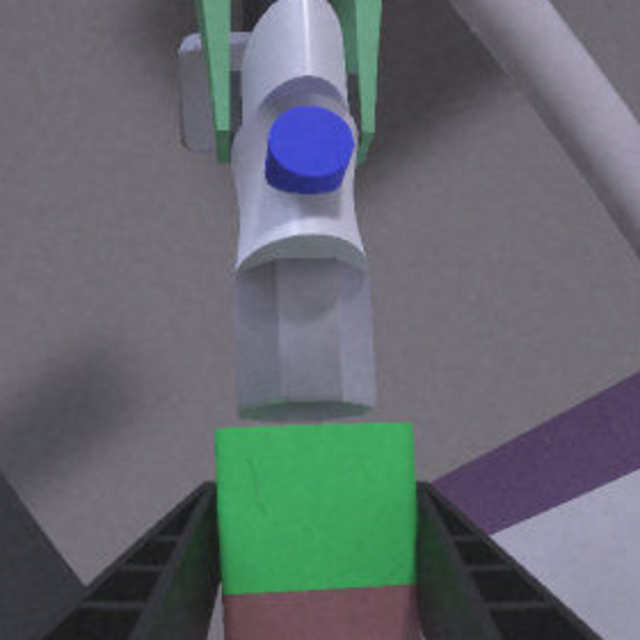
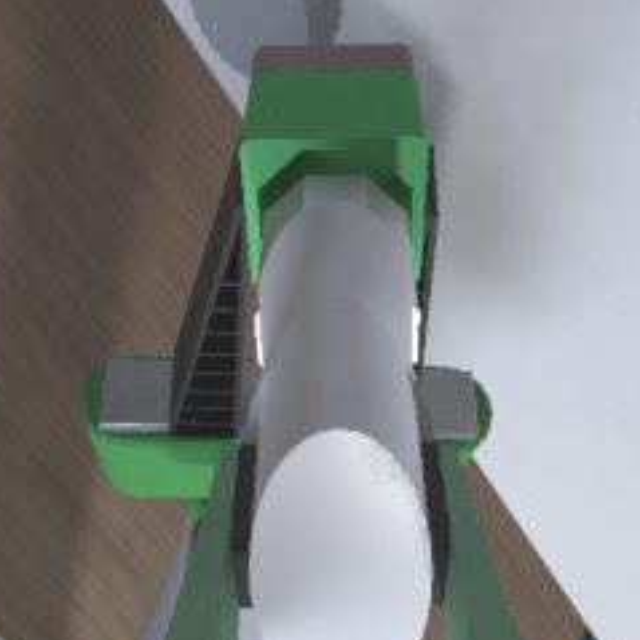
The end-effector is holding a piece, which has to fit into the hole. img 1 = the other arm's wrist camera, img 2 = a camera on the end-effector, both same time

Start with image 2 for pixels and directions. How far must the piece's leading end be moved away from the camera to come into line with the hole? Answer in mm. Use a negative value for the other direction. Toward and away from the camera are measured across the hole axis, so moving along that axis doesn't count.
0.0

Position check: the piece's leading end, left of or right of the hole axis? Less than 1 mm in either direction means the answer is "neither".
neither
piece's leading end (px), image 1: (304, 412)
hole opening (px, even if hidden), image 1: (306, 437)
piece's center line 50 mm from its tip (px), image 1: (293, 167)
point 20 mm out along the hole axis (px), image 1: (301, 330)
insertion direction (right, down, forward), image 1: [0.05, 1.00, -0.02]
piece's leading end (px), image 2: (335, 231)
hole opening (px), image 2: (335, 217)
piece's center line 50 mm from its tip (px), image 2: (338, 448)
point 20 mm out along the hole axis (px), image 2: (336, 286)
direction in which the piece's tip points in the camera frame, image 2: [0.00, -0.64, 0.77]
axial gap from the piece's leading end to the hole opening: 4.5 mm
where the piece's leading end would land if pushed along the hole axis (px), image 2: (335, 217)
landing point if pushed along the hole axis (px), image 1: (306, 437)
